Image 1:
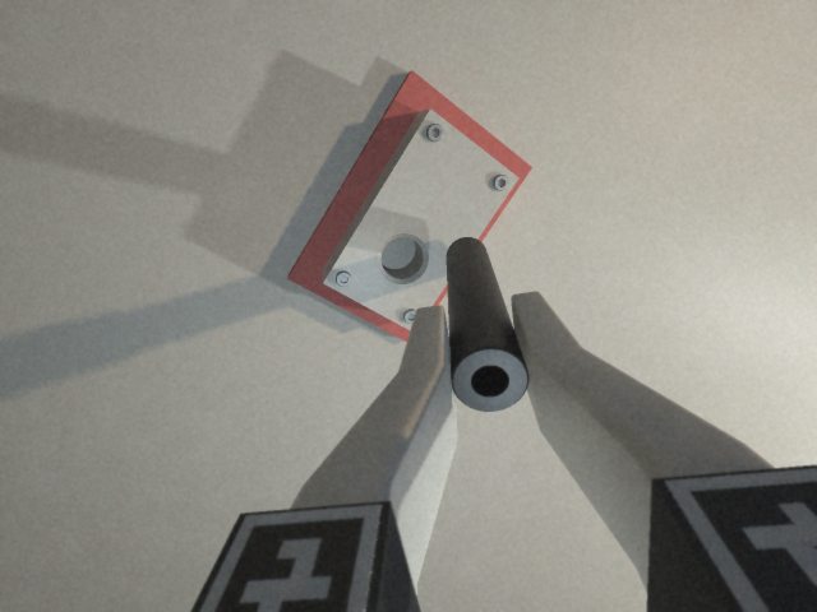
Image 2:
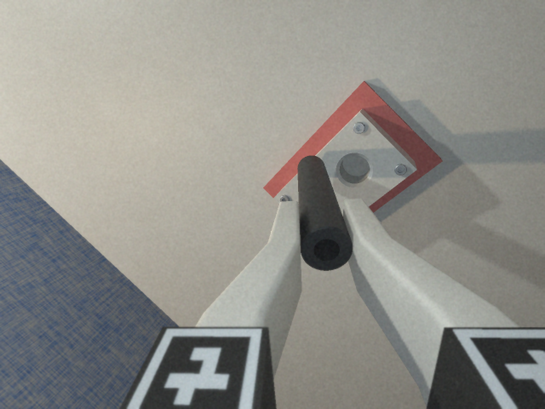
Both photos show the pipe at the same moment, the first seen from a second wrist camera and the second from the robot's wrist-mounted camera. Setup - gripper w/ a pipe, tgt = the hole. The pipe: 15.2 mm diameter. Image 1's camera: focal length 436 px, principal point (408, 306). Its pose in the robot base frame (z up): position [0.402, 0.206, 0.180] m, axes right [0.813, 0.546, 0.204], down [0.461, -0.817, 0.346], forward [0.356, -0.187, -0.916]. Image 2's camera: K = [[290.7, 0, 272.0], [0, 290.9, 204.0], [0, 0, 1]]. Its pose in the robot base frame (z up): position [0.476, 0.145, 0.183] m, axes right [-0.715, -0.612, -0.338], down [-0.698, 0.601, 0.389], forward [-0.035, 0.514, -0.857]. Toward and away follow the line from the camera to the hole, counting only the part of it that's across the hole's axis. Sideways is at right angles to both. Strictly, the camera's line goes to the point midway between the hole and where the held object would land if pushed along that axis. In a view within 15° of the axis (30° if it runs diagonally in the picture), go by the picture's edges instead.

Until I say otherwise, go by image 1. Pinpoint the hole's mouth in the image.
(403, 259)
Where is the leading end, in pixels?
(466, 256)
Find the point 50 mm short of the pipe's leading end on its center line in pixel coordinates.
(477, 312)
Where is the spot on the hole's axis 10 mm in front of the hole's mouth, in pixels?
(408, 266)
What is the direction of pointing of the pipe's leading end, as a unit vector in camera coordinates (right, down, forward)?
[0.07, -0.40, 0.92]
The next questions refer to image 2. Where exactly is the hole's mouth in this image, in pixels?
(354, 170)
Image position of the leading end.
(311, 168)
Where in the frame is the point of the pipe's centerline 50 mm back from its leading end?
(318, 205)
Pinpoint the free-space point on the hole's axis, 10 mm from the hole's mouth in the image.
(352, 176)
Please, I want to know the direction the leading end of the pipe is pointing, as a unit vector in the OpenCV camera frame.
[0.07, -0.40, 0.92]
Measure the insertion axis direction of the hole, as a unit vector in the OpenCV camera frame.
[0.34, -0.39, 0.86]
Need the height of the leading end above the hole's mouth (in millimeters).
7.6 mm
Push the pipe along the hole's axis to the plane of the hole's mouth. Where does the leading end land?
(314, 165)
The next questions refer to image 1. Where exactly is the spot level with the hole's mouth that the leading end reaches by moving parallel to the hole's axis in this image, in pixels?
(460, 252)
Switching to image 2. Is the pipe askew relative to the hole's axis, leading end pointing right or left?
Left
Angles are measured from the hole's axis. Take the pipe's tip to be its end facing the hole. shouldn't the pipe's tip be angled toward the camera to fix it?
yes
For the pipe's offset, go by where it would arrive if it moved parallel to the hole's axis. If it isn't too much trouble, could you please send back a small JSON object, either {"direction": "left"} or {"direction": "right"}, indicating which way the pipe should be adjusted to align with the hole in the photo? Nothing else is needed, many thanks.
{"direction": "right"}
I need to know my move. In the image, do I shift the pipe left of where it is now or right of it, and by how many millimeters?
Right of it, 21.0 mm
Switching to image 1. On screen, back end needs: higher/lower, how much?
Higher, 3°
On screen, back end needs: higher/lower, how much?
Higher, 3°
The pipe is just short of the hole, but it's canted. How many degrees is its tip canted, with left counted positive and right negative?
-16°
